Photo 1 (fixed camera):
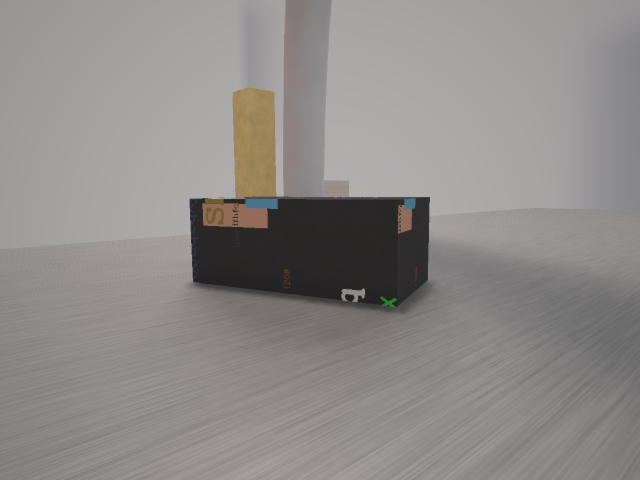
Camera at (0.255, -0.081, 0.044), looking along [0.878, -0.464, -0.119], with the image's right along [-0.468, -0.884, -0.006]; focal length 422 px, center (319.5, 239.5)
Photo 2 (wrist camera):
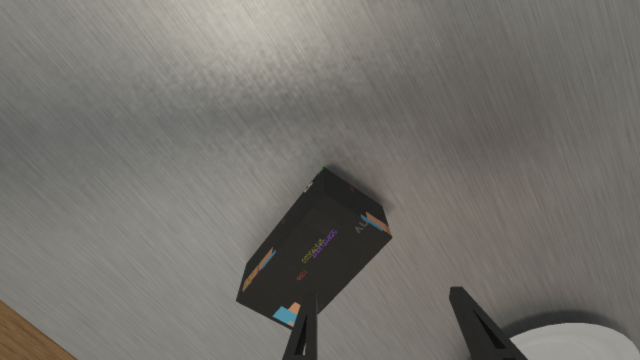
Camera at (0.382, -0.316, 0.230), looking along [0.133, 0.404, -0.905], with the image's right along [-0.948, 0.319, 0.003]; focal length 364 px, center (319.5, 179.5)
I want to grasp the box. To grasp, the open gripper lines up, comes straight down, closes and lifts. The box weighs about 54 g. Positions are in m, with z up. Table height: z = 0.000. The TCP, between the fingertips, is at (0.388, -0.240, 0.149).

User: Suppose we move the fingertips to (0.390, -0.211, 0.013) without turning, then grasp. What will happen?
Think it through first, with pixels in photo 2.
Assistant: Open fingertips: (329, 182) and (387, 180)
Their height above the table: 0.013 m
Way in: a finger hits the box at (325, 205).
Answer: A finger hits the box on the way in.

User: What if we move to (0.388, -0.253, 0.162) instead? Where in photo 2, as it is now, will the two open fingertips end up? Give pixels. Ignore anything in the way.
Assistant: (298, 295) and (457, 290)

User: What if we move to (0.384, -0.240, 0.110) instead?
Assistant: (325, 221) and (425, 217)
